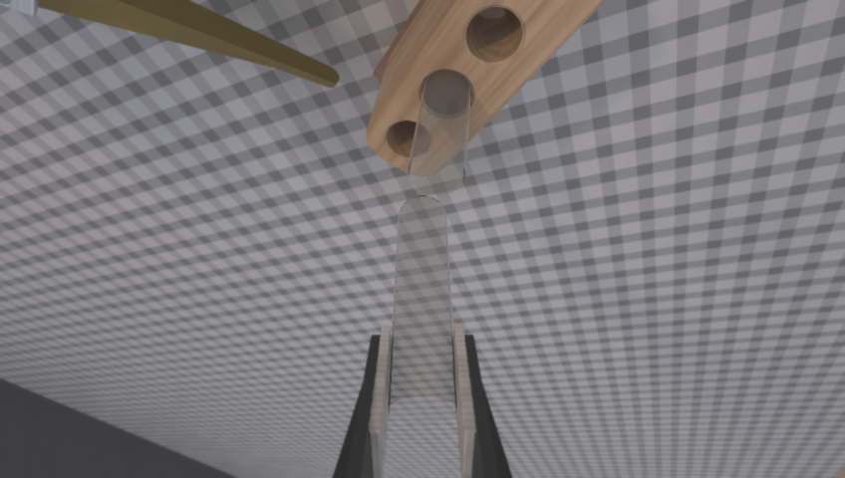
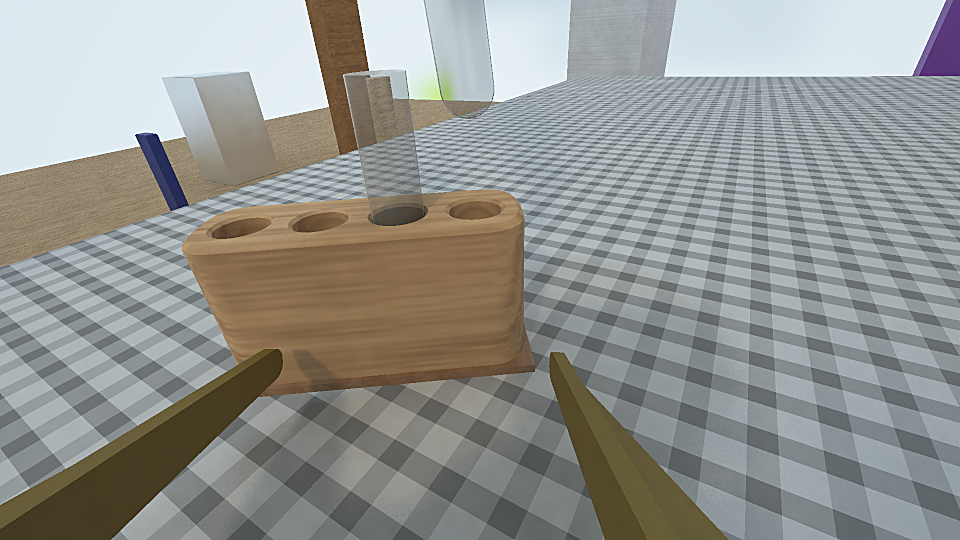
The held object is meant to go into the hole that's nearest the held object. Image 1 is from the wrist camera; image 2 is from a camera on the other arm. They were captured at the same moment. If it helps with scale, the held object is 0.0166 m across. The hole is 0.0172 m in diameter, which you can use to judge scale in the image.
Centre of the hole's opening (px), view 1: (408, 141)
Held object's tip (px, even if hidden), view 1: (422, 203)
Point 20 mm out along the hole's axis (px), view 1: (401, 176)
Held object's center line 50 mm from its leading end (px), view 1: (422, 325)
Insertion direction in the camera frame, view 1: [0.11, -0.76, 0.65]
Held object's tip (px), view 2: (471, 118)
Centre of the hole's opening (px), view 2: (475, 207)
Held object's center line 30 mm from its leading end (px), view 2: (454, 4)
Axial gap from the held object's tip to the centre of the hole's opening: 25.7 mm
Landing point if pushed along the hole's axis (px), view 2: (476, 196)
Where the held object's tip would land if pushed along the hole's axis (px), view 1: (429, 156)
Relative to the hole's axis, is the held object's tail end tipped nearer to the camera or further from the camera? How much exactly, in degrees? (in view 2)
Further, 3 degrees
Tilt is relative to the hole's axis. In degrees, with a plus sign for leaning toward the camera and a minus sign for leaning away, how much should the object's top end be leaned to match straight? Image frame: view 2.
+3°
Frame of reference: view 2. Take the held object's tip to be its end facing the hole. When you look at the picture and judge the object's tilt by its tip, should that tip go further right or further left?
The tip should go further left.
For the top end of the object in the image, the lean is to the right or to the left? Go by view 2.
left
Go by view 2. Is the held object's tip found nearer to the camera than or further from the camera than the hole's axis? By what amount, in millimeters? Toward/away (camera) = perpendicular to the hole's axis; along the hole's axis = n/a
Further, 10.4 mm
